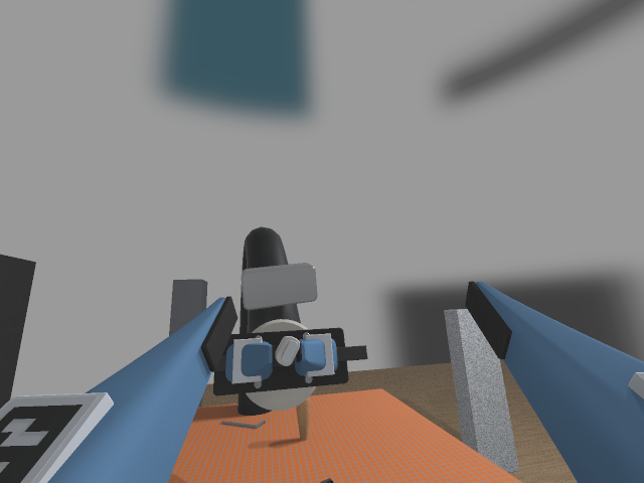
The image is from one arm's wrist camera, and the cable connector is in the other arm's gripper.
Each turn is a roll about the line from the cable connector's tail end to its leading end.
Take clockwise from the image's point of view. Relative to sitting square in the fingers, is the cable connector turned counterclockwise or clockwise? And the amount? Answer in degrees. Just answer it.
clockwise, 30 degrees
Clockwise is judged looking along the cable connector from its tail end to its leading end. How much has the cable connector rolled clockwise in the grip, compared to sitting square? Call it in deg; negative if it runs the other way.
-30
